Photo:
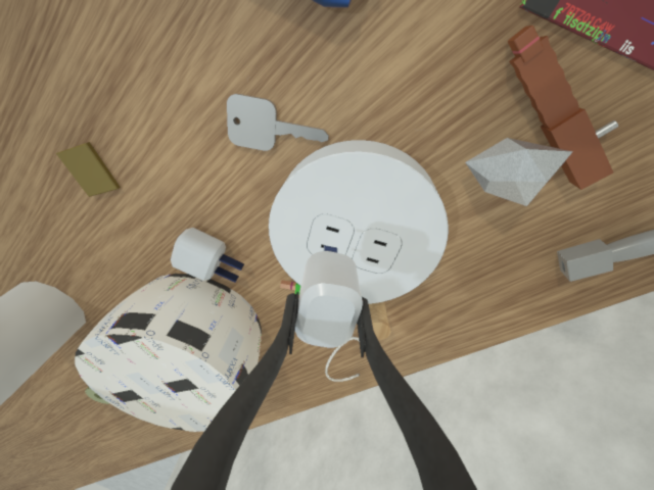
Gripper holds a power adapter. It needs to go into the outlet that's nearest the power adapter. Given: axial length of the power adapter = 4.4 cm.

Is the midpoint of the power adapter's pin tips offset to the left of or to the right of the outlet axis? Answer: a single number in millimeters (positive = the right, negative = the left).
1.0
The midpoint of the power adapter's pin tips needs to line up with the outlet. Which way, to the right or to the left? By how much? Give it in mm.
1.0 mm left
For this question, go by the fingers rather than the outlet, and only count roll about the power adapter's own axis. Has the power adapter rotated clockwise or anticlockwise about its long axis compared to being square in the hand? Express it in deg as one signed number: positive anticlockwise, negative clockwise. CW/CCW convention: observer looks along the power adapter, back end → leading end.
-8
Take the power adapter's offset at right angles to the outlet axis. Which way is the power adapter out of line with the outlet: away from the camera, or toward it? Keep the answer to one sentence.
It is out of line toward the camera.
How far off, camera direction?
5.9 mm too close to the camera.
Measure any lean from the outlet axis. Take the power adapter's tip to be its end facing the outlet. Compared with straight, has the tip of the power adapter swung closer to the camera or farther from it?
farther
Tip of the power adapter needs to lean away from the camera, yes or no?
No
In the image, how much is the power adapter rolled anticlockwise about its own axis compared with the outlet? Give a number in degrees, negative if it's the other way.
3
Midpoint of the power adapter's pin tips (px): [327, 258]
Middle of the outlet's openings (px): [329, 238]
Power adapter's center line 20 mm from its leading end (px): [327, 282]
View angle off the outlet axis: 33°
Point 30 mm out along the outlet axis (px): [322, 271]
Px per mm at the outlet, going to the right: 1.8
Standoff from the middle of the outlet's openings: 26.8 mm
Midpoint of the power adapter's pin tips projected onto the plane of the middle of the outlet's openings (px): [333, 230]
